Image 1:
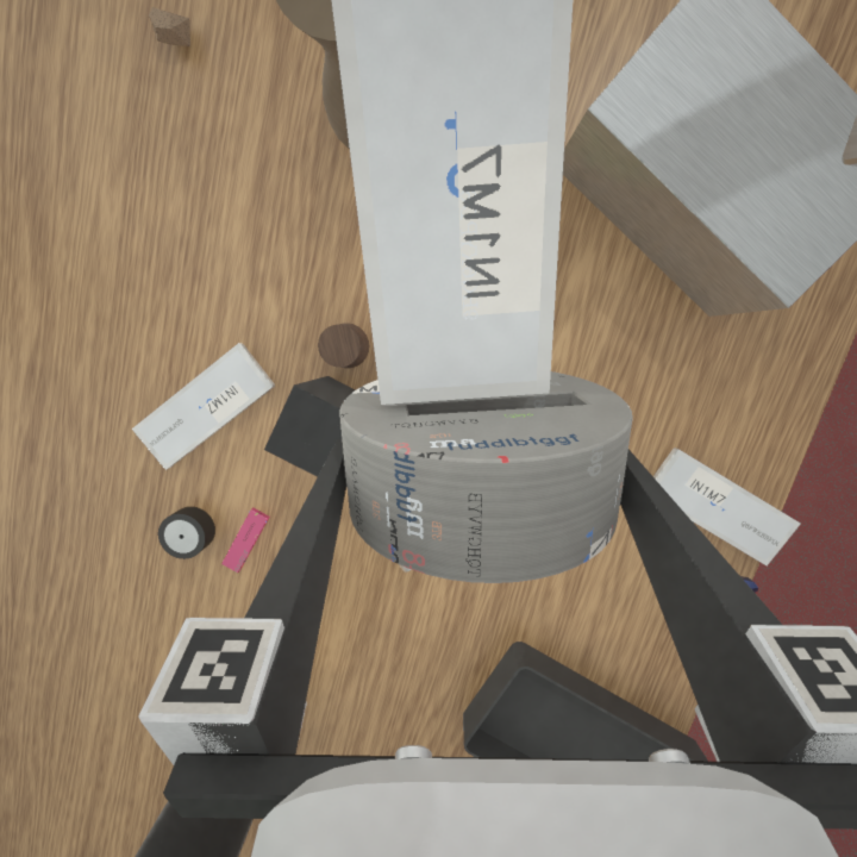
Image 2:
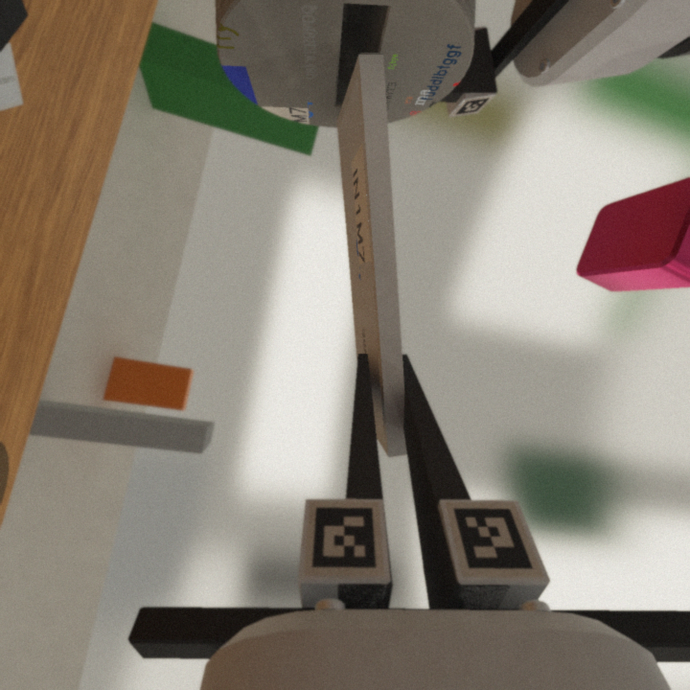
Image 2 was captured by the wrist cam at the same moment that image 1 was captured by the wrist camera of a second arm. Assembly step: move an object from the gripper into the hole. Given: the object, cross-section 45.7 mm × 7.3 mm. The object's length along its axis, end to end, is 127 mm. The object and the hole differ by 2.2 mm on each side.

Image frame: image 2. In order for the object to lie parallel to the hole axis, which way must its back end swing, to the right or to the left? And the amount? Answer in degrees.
5° left
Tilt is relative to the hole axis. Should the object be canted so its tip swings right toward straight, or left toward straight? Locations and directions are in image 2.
Right
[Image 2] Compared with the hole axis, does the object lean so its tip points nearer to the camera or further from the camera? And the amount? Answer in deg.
4° nearer
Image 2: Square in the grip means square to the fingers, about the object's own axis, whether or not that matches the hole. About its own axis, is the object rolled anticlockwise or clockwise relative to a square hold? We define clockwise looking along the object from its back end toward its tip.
Clockwise
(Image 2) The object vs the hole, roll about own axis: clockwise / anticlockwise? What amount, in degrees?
6° clockwise
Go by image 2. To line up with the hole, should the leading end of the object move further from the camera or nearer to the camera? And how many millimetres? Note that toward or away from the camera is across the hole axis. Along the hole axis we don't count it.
9.2 mm nearer
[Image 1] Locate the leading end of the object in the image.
(463, 397)
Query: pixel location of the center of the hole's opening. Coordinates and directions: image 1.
(495, 402)
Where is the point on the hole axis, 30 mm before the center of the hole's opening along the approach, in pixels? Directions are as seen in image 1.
(499, 293)
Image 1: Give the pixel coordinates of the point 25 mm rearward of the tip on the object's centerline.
(461, 307)
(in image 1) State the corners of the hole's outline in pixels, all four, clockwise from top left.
(406, 401), (572, 391), (589, 403), (409, 414)
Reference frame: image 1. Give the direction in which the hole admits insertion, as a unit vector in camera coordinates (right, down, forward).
[0.03, 0.93, 0.37]
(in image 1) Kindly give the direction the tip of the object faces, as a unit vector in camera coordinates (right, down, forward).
[0.07, 0.89, 0.46]
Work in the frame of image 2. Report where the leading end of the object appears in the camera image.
(355, 90)
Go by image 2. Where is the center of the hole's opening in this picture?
(356, 66)
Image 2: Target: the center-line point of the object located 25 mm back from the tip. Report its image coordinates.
(361, 166)
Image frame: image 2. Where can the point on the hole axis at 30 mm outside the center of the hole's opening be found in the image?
(356, 163)
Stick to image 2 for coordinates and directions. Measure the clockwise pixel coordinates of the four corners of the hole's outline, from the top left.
(343, 5), (388, 7), (365, 107), (335, 106)
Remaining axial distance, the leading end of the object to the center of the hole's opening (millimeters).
2.3 mm
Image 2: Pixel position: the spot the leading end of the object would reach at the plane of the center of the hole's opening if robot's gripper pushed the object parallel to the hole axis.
(355, 83)
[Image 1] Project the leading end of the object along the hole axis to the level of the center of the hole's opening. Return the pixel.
(463, 405)
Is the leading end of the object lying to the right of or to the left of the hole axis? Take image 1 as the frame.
Left
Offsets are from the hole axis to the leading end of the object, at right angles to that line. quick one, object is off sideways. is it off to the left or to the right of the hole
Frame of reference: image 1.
to the left
